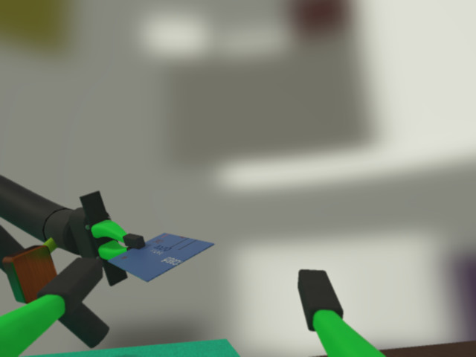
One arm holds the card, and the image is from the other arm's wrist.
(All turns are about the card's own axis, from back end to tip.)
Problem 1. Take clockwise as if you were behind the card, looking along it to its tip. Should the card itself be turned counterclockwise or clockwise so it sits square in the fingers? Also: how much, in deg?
2 degrees counterclockwise
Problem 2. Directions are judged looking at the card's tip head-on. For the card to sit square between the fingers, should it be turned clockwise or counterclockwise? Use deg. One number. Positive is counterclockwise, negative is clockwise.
-2
